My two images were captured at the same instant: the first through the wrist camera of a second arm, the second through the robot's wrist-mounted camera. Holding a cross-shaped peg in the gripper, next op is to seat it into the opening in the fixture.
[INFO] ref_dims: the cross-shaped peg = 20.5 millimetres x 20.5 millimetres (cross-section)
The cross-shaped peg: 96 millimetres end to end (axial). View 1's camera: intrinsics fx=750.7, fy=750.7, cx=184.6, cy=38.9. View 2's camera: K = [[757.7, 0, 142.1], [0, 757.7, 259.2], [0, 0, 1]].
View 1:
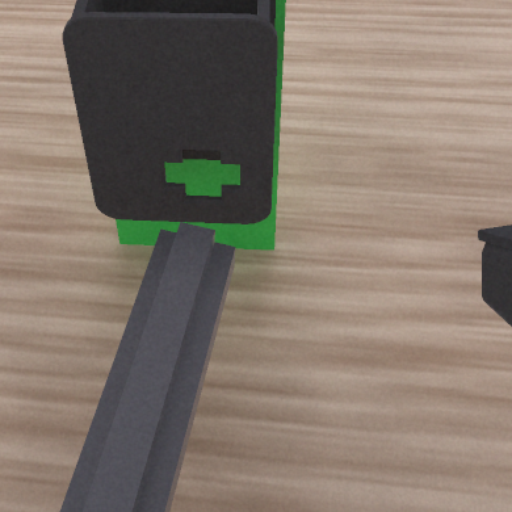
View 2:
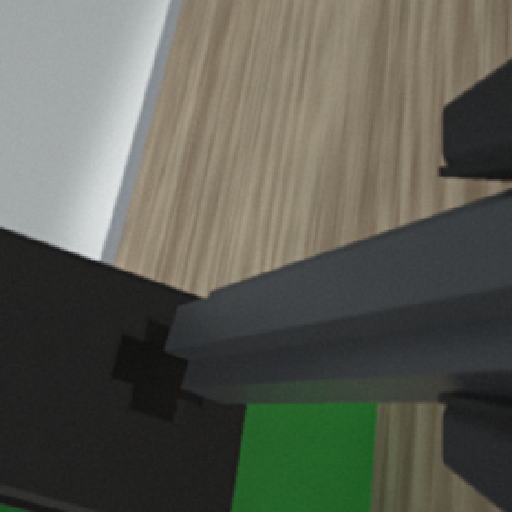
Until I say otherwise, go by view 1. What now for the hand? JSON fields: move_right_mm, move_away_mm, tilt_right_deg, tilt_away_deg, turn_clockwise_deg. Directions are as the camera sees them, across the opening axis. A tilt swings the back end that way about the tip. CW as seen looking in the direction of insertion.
{"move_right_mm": -0.3, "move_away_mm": -3.2, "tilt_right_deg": 11, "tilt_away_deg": -3, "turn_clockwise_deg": -2}
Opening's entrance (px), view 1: (202, 178)
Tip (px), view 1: (197, 247)
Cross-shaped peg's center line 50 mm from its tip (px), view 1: (138, 438)
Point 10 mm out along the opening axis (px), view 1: (199, 206)
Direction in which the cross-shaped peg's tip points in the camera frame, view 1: [0.27, -0.66, 0.70]
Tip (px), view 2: (216, 346)
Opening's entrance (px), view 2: (163, 368)
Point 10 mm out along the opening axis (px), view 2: (180, 356)
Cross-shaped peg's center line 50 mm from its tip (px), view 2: (366, 321)
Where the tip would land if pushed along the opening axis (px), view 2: (176, 372)
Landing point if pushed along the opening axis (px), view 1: (202, 185)
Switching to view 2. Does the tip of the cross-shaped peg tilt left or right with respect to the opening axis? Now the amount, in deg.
Right, 0.2°
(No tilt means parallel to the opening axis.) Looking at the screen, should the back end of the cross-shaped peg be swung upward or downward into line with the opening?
upward
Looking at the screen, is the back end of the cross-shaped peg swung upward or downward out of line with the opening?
downward
